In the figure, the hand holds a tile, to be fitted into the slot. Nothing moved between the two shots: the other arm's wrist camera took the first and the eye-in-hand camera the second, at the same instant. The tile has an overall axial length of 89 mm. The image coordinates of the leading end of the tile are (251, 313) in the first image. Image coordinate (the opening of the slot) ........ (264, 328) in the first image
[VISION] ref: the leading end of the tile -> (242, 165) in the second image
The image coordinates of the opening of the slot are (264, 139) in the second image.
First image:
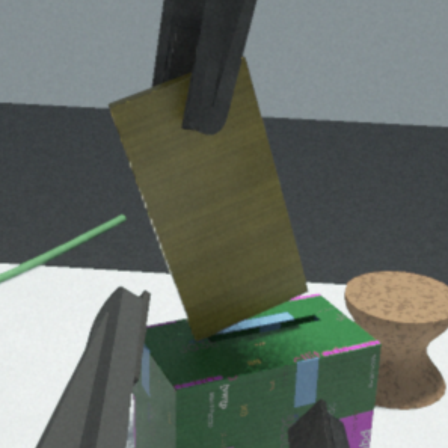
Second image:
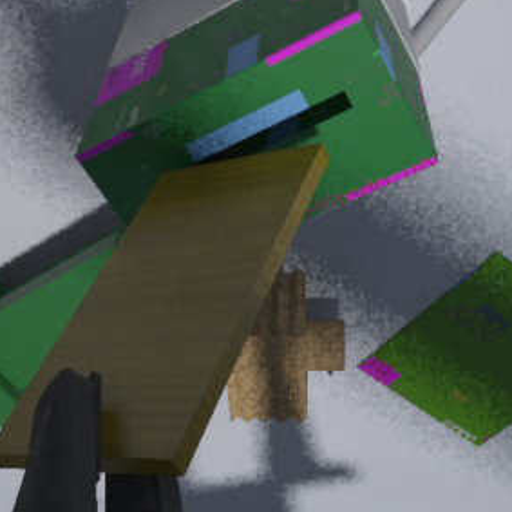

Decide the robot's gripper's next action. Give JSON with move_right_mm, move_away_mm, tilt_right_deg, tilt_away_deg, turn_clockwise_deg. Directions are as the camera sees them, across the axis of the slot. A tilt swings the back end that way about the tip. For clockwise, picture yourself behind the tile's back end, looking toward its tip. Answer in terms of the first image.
{"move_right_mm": 5.0, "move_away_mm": 3.0, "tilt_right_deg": 16, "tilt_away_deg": 9, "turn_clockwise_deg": -6}

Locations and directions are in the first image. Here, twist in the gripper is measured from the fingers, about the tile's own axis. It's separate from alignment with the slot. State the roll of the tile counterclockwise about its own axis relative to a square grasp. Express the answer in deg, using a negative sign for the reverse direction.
-22
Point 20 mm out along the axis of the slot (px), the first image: (267, 277)
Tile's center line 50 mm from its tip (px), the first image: (212, 191)
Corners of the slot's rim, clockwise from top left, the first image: (205, 336), (314, 314), (321, 320), (211, 342)
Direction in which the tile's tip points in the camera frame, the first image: [0.25, 0.83, 0.49]
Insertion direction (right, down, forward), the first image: [-0.04, 0.92, 0.38]
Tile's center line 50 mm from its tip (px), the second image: (160, 313)
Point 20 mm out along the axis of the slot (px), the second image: (261, 182)
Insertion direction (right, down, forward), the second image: [0.14, -0.58, 0.80]
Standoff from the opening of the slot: 7.0 mm
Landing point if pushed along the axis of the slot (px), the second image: (243, 150)
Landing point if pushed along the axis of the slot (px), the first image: (250, 331)
